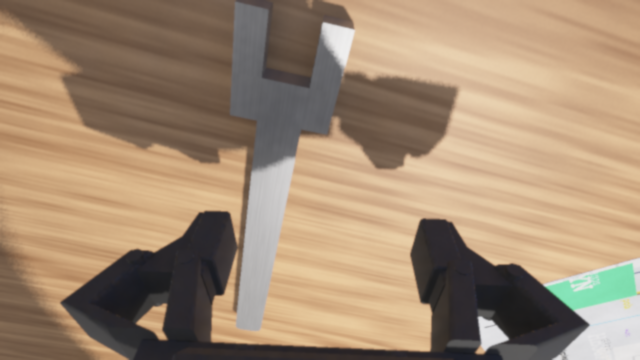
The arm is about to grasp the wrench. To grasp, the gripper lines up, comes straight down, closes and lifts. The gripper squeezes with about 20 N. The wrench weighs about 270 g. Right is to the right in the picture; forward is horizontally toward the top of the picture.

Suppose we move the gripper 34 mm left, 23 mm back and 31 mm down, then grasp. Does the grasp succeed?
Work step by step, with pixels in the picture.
Open fingertips: (187, 213) and (322, 218)
Their height above the table: 3 mm
Way in: clear.
The fingers overlap it by 6 mm from their tips.
Width at the pads: 19 mm
Once gripped, the pads press on it head-on.
Weight: about 270 g
Center of mass: (266, 213), 4 mm horizontally from the middle of where it's gripped
The pads can hold that.
Answer: Yes.
